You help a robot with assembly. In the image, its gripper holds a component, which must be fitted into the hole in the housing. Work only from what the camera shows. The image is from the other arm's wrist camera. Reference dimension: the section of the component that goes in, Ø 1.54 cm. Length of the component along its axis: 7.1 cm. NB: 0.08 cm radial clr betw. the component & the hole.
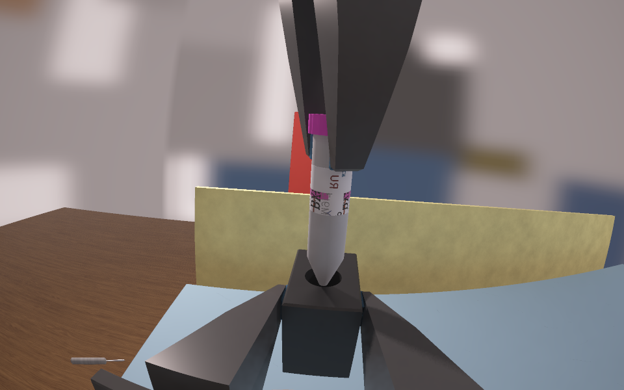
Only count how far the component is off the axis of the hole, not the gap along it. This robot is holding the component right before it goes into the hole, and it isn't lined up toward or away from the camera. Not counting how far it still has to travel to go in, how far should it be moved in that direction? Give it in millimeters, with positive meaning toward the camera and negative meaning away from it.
-6.2 mm
